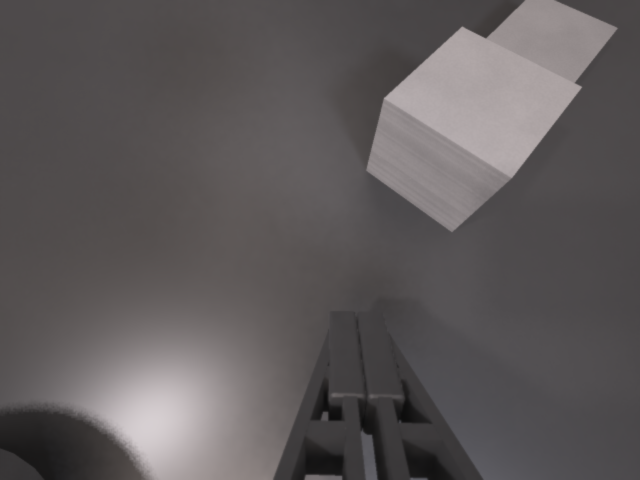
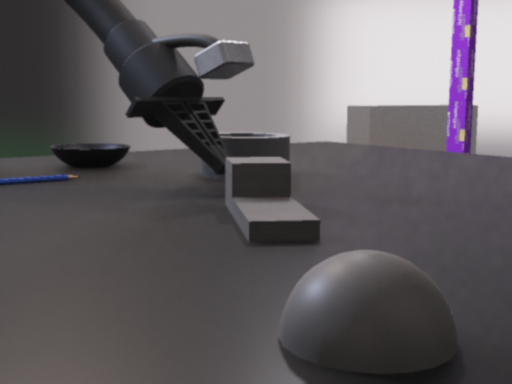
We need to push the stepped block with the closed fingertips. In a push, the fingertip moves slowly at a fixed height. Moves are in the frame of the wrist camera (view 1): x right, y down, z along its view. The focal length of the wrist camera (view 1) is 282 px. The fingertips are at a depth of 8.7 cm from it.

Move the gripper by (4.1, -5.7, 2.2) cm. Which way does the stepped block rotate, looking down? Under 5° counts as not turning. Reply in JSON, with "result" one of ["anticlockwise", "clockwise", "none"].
{"result": "none"}

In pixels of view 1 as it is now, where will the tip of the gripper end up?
(453, 163)

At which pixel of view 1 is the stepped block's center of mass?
(487, 104)
